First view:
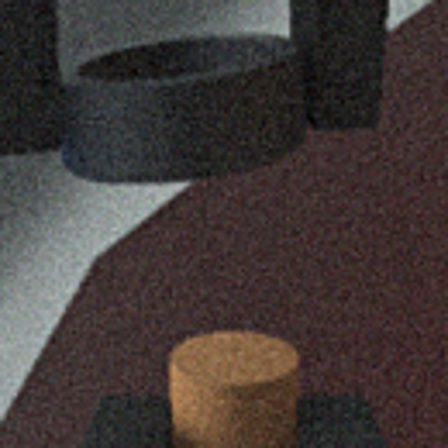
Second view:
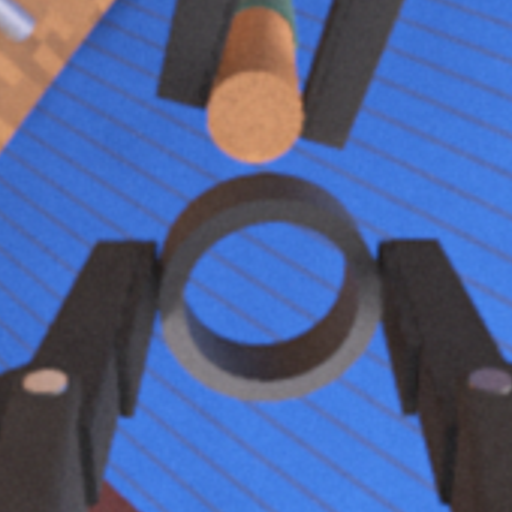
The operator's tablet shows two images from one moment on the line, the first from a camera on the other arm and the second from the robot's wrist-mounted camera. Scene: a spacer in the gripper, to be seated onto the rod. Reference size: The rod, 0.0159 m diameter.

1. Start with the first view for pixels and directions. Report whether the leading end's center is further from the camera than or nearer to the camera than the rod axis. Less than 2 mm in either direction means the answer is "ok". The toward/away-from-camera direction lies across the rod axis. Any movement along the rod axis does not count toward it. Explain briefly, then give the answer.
The first view: leading end at [184, 146], rod at [234, 356]
The second view: leading end at [263, 270], rod at [254, 117]
Let g be the gap along the axis, d the offset away from the first view's camera, and s the offset to the right in the first view
s ≈ -6.1 mm
In the first view it looks 27.4 mm out along the axis: 0.91 g + 0.41 d + 0.01 s = 27.4
In the second view it looks 23.2 mm out along the axis: 0.27 g + 0.94 d - 0.22 s = 23.2
Solving: g = 22.6 mm, d = 16.8 mm
So: further

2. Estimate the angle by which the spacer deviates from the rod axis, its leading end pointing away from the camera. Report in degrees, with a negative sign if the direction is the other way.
2

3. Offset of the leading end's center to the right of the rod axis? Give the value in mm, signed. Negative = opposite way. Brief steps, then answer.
Leading end at [184, 146], rod at [234, 356]
Gap along the axis ≈ 22.6 mm
Pushed straight on, it lands at [186, 307]
Its miss has a component of 46.8 px to the left
Scale that way ≈ 7.66 px/mm
Offset = 46.8 / 7.66 = 6.1 mm
So: -6.1

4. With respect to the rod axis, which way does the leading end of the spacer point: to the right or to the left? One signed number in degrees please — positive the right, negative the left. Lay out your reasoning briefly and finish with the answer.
Leading end at [184, 146]
10 mm back along its center line: [175, 72]
If it were straight, that would be at [183, 71]
The difference has a component of 8.0 px to the left
At about 7.8 px/mm, that's 8.0 / 7.8 = 1.0 mm
Its back end leans asin(1.0 / 10) = 6° that way, so its leading end points to the right
So: 6
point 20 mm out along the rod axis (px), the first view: [234, 201]
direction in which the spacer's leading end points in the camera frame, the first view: [0.10, 0.90, 0.43]
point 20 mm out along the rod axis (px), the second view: [253, 154]
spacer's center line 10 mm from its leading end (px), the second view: [270, 299]
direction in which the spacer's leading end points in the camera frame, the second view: [-0.11, -0.33, 0.94]
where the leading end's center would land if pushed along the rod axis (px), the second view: [263, 216]
